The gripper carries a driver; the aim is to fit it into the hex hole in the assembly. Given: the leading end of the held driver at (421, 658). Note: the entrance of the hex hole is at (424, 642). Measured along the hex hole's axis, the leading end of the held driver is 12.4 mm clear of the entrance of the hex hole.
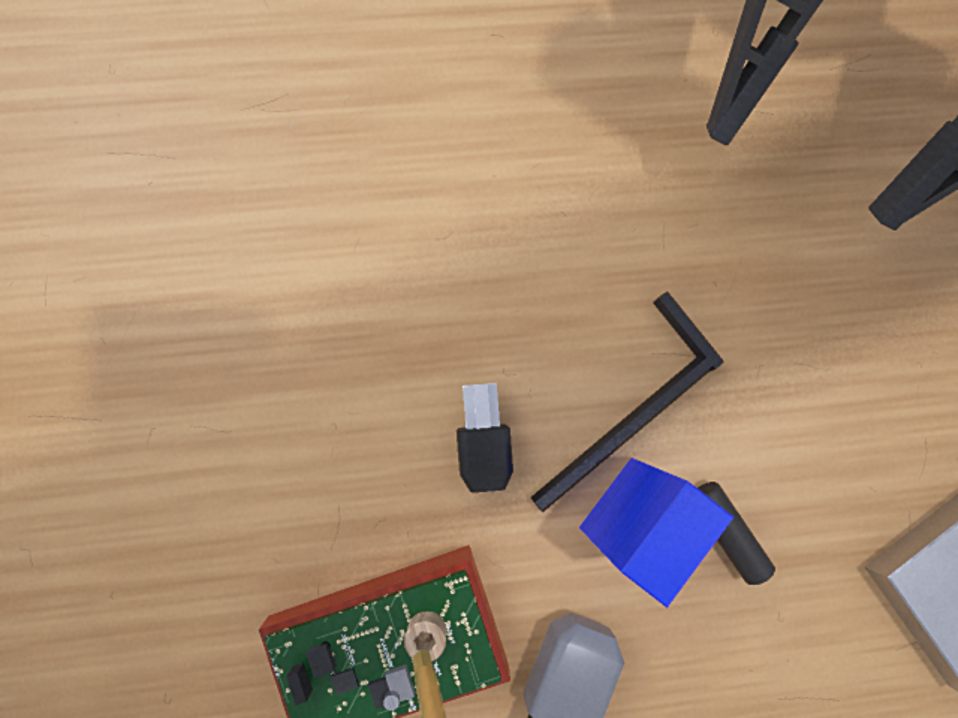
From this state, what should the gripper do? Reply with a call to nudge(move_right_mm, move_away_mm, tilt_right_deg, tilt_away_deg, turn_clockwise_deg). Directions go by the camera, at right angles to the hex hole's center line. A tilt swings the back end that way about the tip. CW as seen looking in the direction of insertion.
nudge(0.0, 0.9, -11, 1, -6)
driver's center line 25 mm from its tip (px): (431, 707)
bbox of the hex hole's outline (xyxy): [414, 632, 435, 652]
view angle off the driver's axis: 27°
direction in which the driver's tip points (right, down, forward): [-0.19, -0.01, 0.98]
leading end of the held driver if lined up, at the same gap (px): (421, 661)
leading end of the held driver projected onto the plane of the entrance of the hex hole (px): (425, 639)
